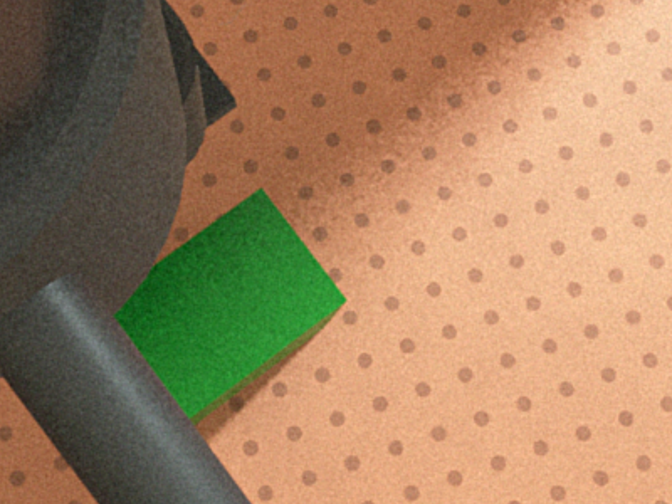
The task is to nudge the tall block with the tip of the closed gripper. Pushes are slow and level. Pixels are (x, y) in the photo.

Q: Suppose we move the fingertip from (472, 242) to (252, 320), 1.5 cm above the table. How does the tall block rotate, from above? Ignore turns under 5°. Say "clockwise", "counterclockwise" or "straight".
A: straight
